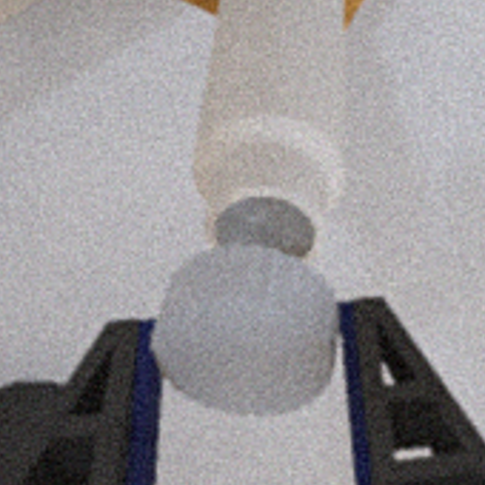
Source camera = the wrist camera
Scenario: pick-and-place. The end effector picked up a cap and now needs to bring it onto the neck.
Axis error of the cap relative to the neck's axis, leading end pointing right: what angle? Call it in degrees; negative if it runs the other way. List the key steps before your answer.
Leading end at (255, 308)
10 mm back along its center line: (244, 354)
If it were straight, that would be at (251, 356)
The difference has a component of 6.9 px left
At about 6.63 px/mm, that's 6.9 / 6.63 = 1.0 mm
Its back end leans asin(1.0 / 10) = 6° that way, so its leading end points right
Answer: +6
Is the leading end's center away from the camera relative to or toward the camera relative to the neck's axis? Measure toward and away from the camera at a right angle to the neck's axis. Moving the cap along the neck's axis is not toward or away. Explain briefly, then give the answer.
Leading end at (255, 308), neck at (265, 234)
Gap along the axis ≈ 22.5 mm
Pushed straight on, it lands at (262, 215)
Its miss has a component of 18.2 px toward the camera
Scale that way ≈ 4.09 px/mm
Offset = 18.2 / 4.09 = 4.4 mm
Answer: toward
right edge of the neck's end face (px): (323, 239)
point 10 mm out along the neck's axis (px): (262, 273)
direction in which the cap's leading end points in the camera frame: [0.02, -0.71, 0.71]
